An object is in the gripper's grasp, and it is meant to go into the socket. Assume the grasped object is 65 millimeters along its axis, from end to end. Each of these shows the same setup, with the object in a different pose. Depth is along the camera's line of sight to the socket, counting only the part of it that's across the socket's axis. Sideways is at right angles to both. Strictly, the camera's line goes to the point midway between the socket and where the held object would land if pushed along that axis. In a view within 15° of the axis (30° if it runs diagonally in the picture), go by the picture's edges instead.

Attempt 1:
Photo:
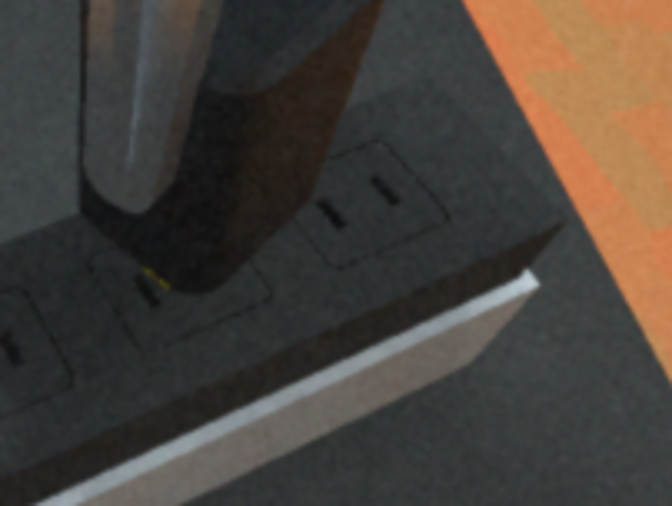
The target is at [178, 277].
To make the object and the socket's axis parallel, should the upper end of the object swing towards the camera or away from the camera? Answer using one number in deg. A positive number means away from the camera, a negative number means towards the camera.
2.3

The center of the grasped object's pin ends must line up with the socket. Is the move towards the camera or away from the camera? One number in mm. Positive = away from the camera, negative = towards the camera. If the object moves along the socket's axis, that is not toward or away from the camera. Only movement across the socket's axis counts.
-0.2

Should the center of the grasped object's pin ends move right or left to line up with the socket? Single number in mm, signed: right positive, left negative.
0.2

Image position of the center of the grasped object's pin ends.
[183, 255]

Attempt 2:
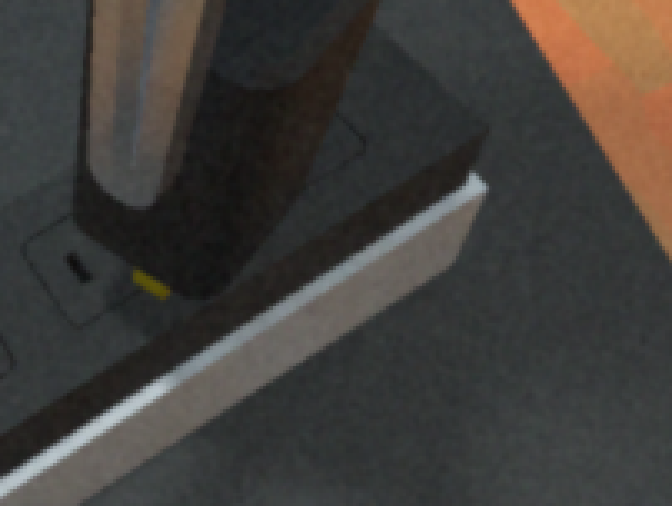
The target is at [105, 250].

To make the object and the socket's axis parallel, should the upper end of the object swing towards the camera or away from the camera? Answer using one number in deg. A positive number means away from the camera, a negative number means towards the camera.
-4.8

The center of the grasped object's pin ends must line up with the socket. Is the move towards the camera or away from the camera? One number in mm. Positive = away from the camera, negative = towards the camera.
11.6

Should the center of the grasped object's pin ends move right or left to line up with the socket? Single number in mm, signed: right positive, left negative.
-11.1

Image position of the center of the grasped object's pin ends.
[171, 263]

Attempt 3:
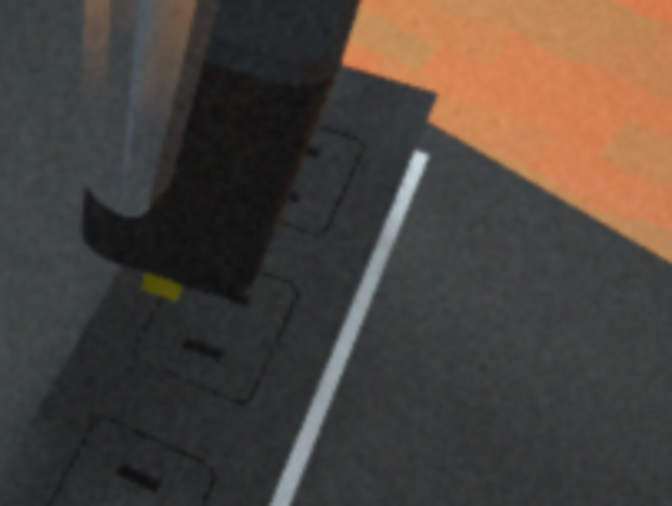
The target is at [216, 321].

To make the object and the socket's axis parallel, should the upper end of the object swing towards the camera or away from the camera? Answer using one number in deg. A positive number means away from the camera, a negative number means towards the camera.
1.4

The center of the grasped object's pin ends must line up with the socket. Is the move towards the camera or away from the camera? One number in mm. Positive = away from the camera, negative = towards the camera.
-2.6

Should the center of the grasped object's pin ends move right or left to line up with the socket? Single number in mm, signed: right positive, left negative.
9.3

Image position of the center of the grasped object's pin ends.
[171, 263]

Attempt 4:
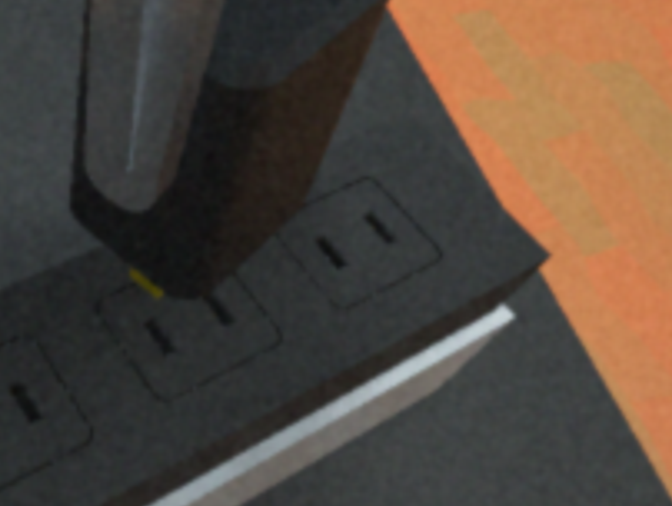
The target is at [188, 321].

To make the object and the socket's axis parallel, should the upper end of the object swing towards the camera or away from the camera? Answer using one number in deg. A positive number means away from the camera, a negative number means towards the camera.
2.8

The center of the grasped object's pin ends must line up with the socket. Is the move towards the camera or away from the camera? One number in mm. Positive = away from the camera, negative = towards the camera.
-4.7

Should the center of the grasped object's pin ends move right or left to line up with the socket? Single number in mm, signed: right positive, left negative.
7.0

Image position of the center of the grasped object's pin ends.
[170, 263]

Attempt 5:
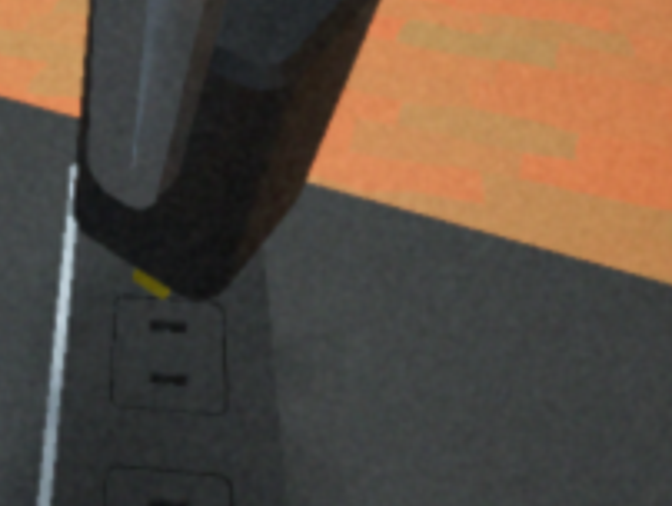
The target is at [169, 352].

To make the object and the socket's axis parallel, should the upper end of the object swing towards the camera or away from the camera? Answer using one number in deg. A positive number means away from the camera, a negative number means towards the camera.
8.7

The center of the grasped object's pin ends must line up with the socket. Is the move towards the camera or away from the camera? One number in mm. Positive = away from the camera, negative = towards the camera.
2.3

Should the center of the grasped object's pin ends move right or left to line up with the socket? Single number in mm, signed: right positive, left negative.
2.3

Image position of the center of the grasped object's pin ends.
[171, 263]

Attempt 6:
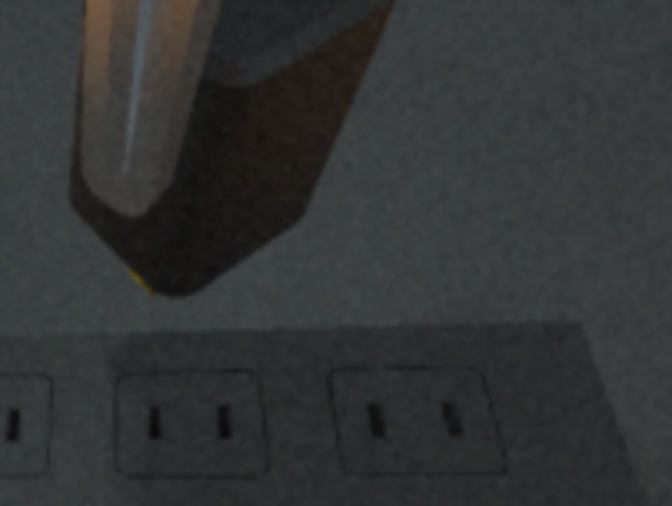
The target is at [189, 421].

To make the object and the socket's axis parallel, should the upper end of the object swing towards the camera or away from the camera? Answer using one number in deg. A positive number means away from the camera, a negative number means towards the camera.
5.8

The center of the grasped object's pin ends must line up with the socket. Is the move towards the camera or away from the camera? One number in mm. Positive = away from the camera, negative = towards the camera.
-14.5

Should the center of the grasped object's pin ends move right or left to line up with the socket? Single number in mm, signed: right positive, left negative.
2.1

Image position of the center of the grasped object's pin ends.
[170, 263]

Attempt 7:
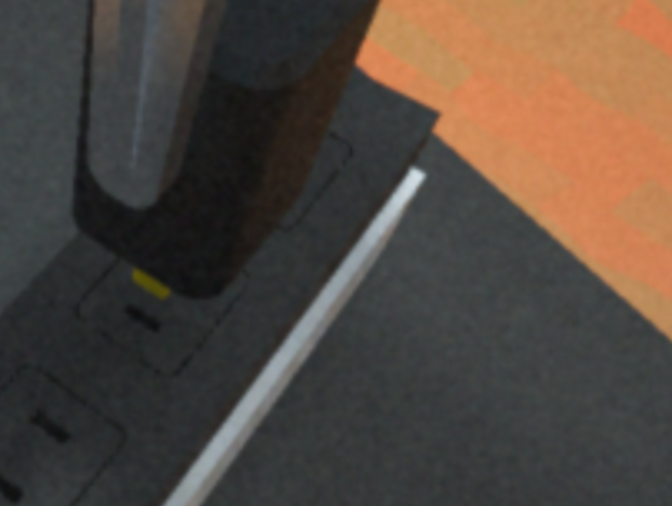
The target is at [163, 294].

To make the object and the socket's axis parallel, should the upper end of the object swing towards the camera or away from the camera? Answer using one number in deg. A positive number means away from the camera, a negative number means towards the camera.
0.0

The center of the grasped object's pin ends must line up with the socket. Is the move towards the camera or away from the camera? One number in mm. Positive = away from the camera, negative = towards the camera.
0.0

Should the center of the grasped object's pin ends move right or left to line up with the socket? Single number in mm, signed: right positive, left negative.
0.0

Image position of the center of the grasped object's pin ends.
[171, 263]

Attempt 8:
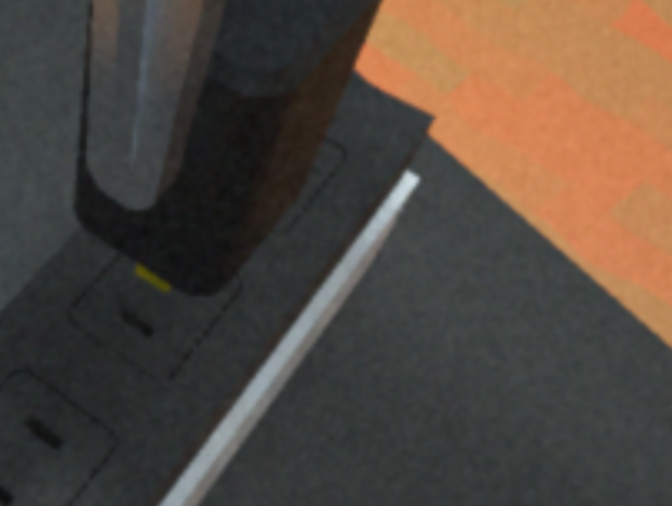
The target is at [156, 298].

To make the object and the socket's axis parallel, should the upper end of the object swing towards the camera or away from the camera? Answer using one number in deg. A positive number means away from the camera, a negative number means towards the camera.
1.9

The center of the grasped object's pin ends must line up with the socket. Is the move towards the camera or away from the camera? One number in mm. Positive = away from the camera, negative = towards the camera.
-2.5

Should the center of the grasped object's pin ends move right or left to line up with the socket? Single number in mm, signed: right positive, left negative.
-1.1

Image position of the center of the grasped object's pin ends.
[173, 256]
